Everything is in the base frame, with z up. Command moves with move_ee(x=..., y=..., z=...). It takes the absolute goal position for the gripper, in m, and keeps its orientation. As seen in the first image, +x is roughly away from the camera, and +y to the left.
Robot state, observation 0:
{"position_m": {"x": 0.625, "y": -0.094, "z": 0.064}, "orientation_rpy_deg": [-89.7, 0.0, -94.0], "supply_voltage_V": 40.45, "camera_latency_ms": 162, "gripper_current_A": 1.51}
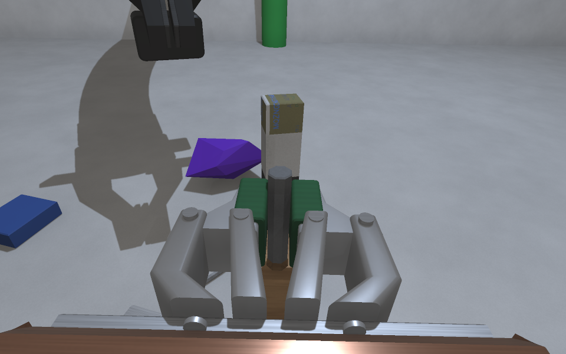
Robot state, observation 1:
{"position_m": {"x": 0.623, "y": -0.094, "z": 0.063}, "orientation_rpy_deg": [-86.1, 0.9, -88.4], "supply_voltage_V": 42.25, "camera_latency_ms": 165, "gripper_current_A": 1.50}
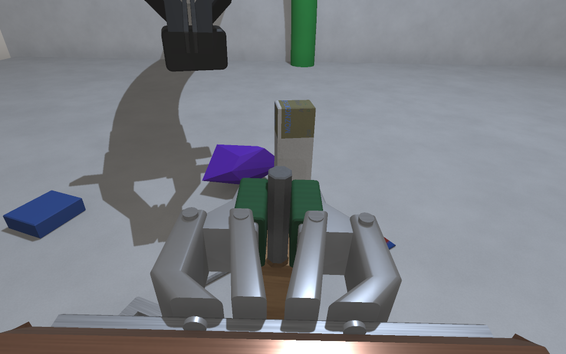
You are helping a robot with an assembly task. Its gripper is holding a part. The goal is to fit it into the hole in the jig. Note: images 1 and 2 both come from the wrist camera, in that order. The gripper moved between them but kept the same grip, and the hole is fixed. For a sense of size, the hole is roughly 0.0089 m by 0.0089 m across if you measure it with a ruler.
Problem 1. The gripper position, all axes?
{"x": 0.623, "y": -0.094, "z": 0.063}
